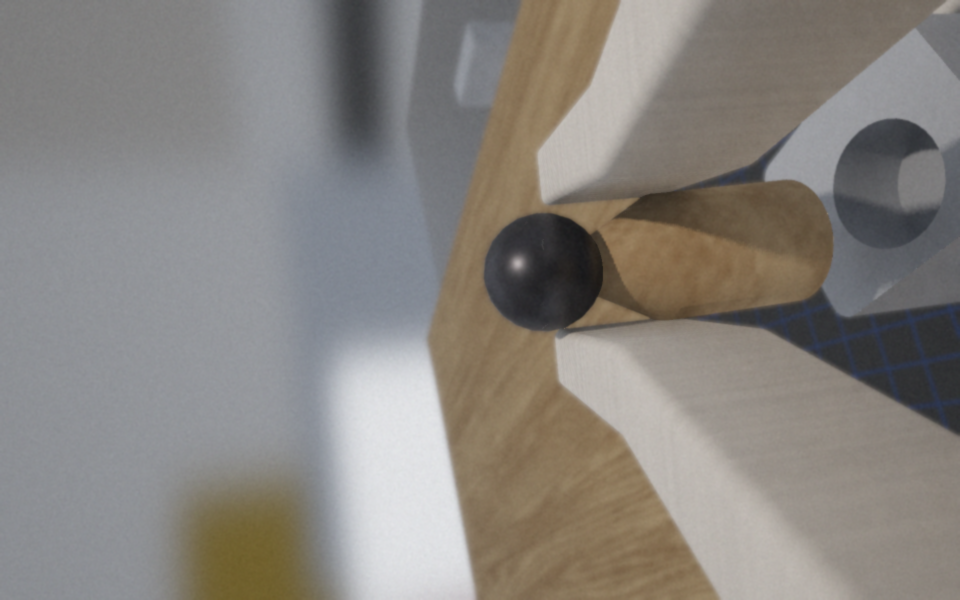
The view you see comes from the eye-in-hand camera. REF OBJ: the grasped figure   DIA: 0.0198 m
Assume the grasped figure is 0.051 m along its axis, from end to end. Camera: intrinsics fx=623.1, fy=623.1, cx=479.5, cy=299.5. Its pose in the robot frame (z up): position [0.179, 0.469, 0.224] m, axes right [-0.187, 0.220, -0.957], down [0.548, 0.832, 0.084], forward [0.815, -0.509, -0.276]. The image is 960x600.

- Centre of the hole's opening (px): x=883, y=184
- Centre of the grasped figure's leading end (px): x=789, y=240
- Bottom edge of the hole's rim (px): x=885, y=248
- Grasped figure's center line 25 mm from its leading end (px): x=648, y=258
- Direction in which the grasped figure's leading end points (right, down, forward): [0.97, -0.13, 0.20]
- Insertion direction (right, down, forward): [0.97, -0.11, 0.23]
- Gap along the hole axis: 12.7 mm
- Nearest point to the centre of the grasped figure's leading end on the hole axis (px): x=815, y=190
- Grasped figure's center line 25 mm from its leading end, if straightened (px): x=650, y=254
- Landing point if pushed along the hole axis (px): x=854, y=234

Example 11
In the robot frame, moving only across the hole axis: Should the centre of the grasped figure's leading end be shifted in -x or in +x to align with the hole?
-x

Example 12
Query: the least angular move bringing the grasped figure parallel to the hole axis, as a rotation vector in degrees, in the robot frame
[0, -2, 0]

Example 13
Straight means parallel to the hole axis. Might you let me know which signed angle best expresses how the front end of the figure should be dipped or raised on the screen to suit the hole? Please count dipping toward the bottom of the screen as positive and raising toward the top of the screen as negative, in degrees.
+2°

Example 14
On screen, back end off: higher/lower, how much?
Lower, 2°

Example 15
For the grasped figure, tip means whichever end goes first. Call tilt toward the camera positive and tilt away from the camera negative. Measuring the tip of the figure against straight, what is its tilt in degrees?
+2°

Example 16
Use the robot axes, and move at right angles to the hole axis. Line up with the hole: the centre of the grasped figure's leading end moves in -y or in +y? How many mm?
2.5 mm -y

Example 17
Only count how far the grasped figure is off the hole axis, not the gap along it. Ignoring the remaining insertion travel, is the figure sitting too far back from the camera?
Yes.

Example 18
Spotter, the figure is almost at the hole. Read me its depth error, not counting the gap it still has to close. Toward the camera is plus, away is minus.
-5.9 mm

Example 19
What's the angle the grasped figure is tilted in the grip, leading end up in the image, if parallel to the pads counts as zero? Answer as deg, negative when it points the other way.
1

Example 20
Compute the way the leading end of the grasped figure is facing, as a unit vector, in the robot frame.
[-0.09, 0.00, -1.00]
